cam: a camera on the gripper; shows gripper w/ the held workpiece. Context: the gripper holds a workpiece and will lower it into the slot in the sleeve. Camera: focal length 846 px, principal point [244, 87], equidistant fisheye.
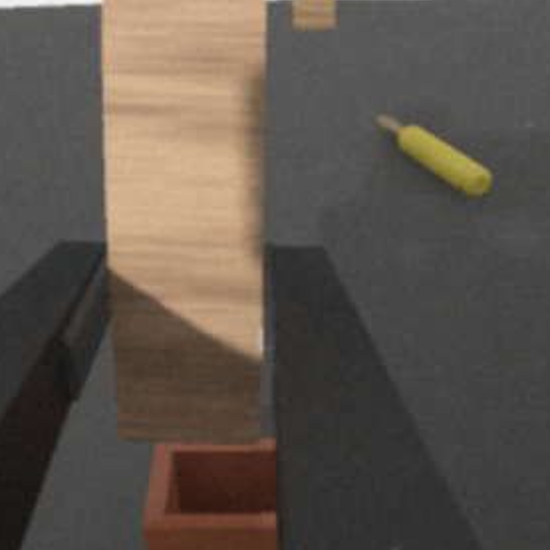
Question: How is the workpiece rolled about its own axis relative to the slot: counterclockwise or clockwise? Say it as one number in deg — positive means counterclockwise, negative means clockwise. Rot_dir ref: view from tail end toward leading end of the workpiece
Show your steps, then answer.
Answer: Across its leading end, its midline runs from [129, 429] to [252, 433]
Matched to the slot, that would run from [129, 429] to [252, 433]
So it's rolled about 0°
So: 0
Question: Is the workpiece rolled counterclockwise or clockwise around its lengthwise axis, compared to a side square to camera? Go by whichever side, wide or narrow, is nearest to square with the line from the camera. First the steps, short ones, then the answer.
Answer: Across its leading end, its midline runs from [129, 429] to [252, 433]
Square to the camera, that would run from [129, 432] to [252, 430]
So it's rolled about 5° clockwise
So: clockwise
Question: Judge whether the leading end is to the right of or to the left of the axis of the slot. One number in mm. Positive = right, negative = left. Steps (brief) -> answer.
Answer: Leading end at [190, 432], slot at [254, 480]
Gap along the axis ≈ 10.4 mm
Pushed straight in, it lands at [196, 483]
Its miss has a component of 58.0 px left
Scale that way ≈ 6.74 px/mm
Offset = 58.0 / 6.74 = 8.6 mm
So: -8.6
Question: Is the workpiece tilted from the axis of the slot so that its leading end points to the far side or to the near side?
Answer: near side
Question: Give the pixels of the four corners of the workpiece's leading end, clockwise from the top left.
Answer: [132, 418], [252, 422], [252, 445], [126, 440]
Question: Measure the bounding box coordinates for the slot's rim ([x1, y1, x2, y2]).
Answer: [163, 446, 344, 514]
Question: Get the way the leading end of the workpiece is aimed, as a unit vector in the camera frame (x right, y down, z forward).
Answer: [-0.01, 0.99, 0.16]
